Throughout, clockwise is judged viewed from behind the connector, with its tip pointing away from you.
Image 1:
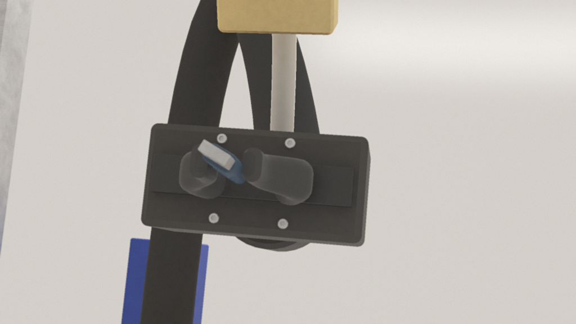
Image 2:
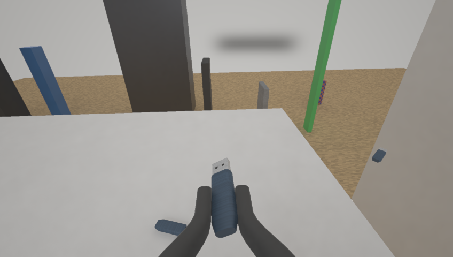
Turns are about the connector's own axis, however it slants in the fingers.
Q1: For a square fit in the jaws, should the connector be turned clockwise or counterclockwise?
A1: clockwise
